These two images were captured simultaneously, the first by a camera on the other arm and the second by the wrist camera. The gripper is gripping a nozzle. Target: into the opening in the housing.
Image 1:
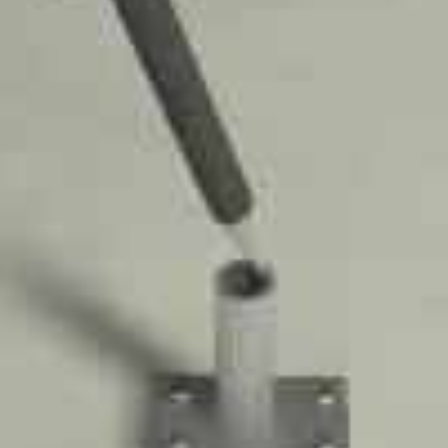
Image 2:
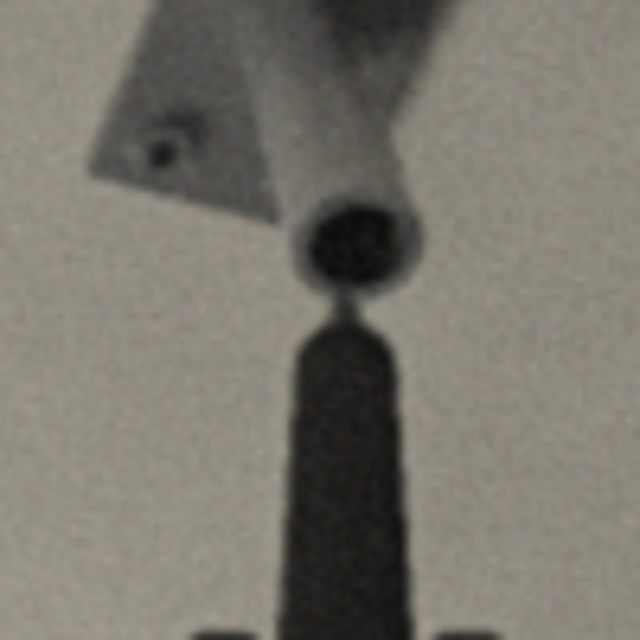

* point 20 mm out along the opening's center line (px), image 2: (400, 394)
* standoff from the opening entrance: 2 mm
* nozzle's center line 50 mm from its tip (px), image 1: (187, 104)
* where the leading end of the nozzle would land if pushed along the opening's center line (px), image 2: (342, 276)
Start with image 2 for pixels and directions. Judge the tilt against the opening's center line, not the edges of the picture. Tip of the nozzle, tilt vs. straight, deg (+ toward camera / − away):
-20°
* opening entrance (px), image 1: (245, 280)
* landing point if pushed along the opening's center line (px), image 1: (262, 281)
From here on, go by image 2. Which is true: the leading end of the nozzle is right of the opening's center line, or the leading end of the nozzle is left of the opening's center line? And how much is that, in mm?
left, 2 mm
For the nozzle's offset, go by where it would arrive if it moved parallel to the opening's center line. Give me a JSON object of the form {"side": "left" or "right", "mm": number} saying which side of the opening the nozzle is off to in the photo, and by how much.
{"side": "left", "mm": 2}
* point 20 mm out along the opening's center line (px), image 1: (246, 193)
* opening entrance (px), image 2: (358, 247)
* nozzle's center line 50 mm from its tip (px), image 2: (345, 506)
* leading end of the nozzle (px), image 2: (345, 287)
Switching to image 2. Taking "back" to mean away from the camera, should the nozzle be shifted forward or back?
forward
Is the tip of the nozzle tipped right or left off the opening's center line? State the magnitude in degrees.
right, 4°
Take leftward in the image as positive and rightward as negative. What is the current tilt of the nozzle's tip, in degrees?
-4°
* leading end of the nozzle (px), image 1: (262, 274)
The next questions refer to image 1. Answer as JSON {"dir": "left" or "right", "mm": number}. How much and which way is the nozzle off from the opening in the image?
{"dir": "right", "mm": 3}
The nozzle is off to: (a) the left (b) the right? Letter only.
b
